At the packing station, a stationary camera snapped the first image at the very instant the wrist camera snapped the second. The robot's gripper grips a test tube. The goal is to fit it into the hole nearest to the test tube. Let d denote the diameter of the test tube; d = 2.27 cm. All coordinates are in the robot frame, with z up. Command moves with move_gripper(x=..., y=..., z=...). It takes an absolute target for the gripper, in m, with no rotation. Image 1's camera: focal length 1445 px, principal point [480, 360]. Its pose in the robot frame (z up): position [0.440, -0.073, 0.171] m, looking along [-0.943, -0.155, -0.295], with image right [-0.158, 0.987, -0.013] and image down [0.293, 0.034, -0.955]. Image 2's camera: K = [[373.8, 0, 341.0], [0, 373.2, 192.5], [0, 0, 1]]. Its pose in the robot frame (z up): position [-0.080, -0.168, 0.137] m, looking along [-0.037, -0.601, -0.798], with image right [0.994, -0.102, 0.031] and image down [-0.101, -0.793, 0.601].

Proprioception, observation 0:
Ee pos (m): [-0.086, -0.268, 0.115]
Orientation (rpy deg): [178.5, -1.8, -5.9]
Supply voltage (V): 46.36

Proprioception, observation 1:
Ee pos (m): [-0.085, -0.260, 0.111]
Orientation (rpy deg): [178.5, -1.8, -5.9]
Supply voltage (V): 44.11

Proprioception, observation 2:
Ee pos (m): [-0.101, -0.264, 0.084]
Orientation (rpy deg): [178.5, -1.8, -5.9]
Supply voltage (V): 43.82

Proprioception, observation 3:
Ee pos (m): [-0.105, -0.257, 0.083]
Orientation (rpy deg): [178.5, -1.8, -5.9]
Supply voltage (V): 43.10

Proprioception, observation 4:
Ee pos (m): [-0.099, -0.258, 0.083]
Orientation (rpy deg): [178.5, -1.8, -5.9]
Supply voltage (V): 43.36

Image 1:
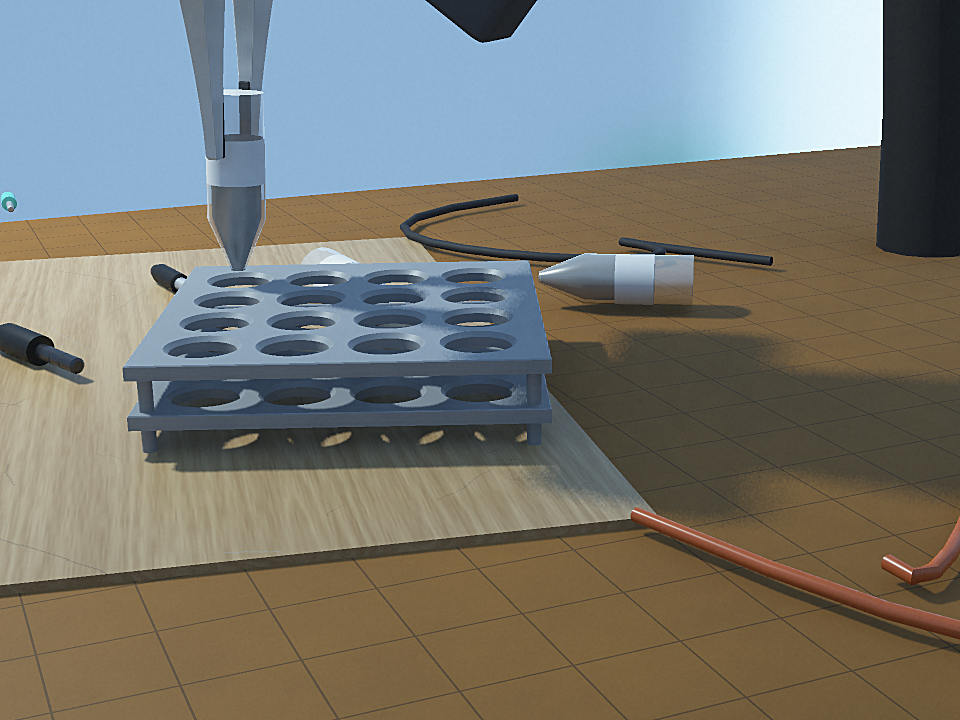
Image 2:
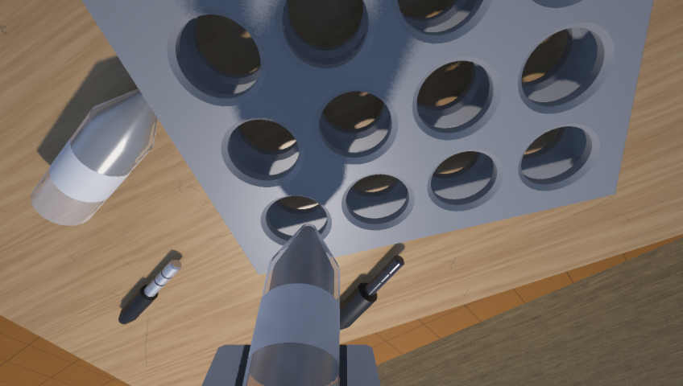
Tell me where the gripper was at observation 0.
[-0.086, -0.268, 0.115]
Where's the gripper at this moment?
[-0.099, -0.258, 0.083]
